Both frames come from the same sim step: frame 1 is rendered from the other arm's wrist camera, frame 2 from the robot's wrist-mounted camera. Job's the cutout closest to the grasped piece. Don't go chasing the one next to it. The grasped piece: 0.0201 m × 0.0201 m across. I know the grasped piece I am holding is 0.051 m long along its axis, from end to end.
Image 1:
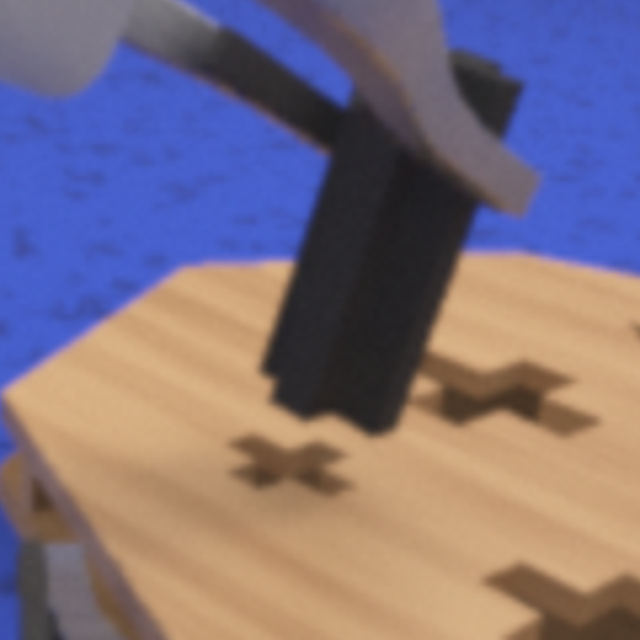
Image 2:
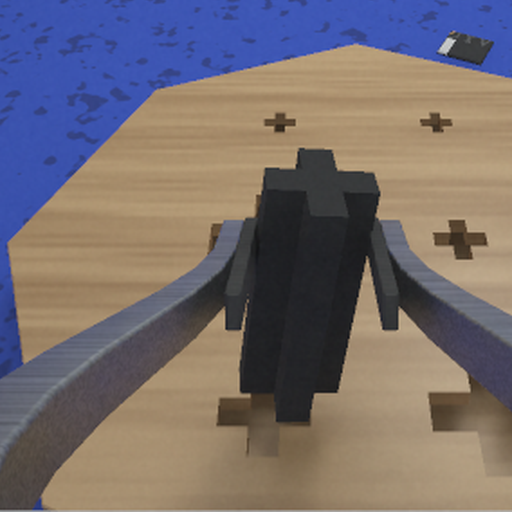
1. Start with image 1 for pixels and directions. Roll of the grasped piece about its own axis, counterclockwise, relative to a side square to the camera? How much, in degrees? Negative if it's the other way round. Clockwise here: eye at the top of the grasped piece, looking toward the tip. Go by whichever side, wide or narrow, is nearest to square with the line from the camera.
-26.9
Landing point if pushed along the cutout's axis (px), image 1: x=315, y=479
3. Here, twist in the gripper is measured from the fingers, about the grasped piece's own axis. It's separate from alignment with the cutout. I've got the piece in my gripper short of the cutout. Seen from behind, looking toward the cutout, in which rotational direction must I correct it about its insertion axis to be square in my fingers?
Clockwise
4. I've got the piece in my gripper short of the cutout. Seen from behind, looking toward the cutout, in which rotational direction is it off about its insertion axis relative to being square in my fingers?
Counter-clockwise
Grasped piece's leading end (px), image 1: x=325, y=401
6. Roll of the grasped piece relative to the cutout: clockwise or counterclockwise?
Counterclockwise
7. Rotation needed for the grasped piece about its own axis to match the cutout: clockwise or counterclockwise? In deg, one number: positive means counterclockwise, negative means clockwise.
-6.2
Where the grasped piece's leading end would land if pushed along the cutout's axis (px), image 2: x=289, y=414
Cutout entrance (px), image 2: x=264, y=411
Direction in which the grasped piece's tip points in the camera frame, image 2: [-0.13, 0.87, 0.47]
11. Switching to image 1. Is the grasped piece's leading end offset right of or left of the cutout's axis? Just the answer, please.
Right
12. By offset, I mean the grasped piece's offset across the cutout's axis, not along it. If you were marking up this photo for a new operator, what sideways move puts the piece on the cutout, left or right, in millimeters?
Left, 3.9 mm
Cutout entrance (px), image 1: x=289, y=463
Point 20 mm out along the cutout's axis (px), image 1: x=306, y=337
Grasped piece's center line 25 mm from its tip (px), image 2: x=303, y=290
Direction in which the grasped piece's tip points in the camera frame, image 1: [-0.24, 0.91, 0.35]
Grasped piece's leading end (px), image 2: x=288, y=380
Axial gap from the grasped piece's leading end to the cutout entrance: 12.2 mm
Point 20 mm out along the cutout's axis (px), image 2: x=261, y=355
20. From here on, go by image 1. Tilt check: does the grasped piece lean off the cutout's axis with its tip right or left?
Left
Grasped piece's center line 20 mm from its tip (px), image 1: x=370, y=272
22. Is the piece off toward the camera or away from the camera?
toward the camera
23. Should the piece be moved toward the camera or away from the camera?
away from the camera
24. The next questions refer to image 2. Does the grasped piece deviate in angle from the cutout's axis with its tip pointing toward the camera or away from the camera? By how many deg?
6.7° toward
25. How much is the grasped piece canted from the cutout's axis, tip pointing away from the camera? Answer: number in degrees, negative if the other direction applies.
-6.7
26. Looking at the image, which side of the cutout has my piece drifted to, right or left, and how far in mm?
Right, 5.2 mm
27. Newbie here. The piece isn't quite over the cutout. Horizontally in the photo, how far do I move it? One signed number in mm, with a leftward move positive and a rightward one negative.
+5.2 mm
